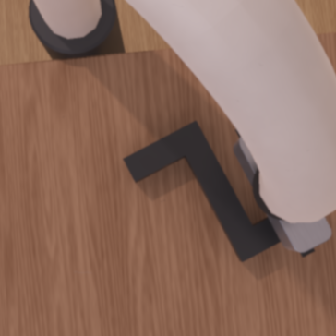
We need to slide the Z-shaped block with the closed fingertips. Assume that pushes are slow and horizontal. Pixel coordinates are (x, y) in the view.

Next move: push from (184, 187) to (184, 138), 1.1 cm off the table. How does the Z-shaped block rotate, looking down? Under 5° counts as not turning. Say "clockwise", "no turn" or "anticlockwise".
clockwise
